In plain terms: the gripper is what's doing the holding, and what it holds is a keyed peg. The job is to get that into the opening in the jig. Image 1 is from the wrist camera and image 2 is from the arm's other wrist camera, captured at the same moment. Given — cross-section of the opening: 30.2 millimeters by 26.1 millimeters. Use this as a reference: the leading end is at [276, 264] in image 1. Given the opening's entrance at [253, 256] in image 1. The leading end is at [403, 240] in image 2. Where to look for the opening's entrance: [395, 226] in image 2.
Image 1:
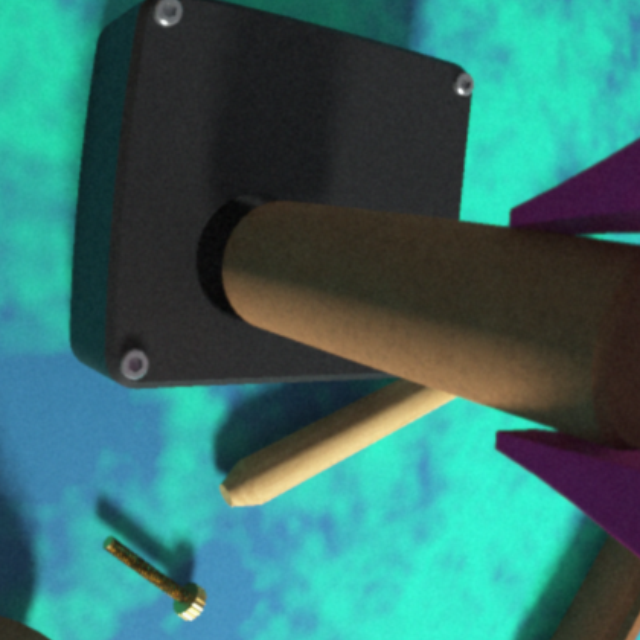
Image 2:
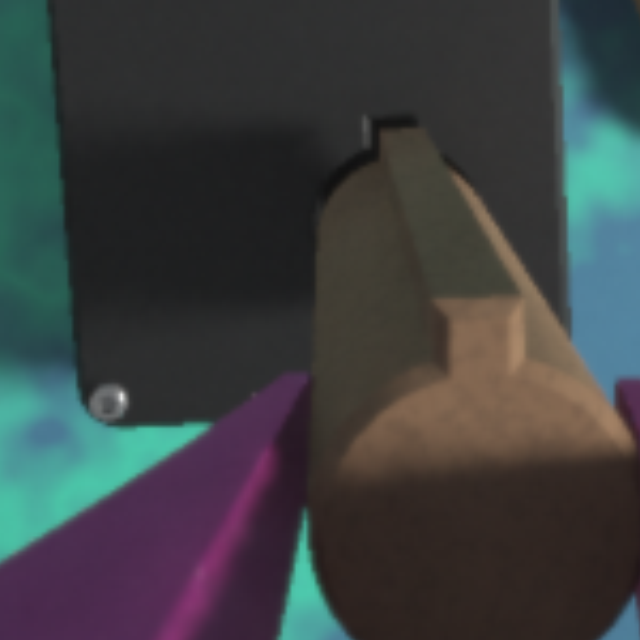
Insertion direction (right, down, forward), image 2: [0.01, -0.09, 1.00]
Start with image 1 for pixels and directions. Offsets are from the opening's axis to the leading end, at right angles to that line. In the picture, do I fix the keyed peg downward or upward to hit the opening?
Fix it upward in the picture.
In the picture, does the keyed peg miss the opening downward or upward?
It misses downward in the picture.
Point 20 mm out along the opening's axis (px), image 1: [301, 261]
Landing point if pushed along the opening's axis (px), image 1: [254, 262]
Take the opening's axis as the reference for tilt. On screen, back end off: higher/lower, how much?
Lower, 3°
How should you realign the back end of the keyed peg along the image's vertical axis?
Tilt it up
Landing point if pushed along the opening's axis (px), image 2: [403, 224]
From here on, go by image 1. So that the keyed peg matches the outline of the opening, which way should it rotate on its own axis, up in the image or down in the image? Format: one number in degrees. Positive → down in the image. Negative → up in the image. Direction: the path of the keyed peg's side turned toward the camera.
2
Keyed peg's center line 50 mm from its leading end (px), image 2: [433, 349]
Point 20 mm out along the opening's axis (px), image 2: [395, 261]
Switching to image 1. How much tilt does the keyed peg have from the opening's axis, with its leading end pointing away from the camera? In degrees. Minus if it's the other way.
-1
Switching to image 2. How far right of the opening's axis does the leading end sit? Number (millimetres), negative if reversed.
1.2
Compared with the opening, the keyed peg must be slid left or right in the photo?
Left
